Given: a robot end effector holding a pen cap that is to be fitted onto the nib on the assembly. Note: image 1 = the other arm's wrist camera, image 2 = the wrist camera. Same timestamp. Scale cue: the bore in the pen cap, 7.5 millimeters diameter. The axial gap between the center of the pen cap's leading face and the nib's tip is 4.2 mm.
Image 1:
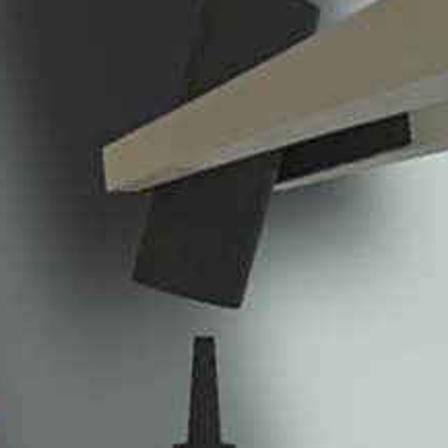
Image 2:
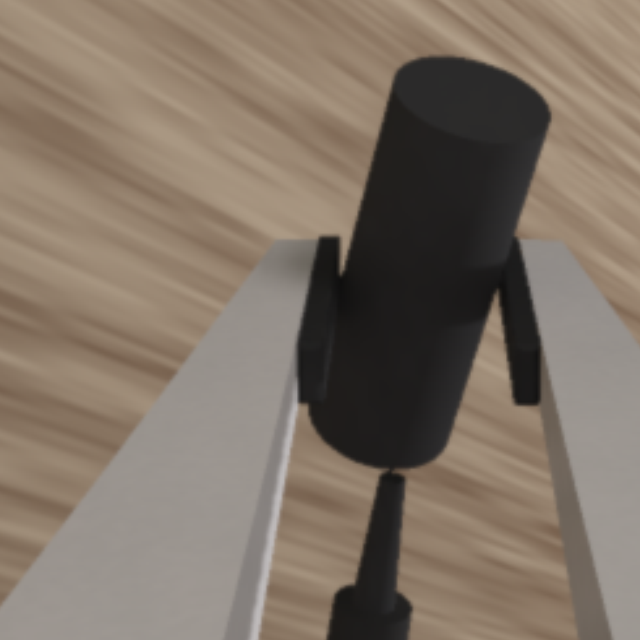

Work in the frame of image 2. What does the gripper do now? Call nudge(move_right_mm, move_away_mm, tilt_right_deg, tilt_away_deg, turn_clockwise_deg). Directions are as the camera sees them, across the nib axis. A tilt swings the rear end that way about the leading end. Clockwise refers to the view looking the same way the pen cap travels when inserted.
nudge(1.8, -0.7, -6, 18, 0)
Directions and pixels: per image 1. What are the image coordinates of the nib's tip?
[204, 337]
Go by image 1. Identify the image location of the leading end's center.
[185, 295]
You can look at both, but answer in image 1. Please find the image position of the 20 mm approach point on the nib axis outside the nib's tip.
[204, 141]
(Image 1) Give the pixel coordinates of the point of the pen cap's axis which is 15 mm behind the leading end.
[224, 148]
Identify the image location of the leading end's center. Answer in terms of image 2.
[378, 420]
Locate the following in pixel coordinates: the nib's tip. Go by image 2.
[392, 477]
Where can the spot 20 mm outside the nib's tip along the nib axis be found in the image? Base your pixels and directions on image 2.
[431, 233]
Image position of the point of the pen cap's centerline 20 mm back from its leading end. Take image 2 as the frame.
[438, 214]
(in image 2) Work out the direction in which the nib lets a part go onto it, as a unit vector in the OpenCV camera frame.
[-0.15, 0.98, 0.16]
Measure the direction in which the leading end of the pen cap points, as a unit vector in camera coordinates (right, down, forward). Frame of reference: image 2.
[-0.22, 0.86, 0.45]
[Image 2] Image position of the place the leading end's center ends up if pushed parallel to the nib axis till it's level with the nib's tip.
[370, 470]
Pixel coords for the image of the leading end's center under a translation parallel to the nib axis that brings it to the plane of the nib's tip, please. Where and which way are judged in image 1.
[185, 336]
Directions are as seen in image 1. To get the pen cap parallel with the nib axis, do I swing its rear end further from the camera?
yes
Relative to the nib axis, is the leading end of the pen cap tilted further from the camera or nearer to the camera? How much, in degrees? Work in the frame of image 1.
12° further
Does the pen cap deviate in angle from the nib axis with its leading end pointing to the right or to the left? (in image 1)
left
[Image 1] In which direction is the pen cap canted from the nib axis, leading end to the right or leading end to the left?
left
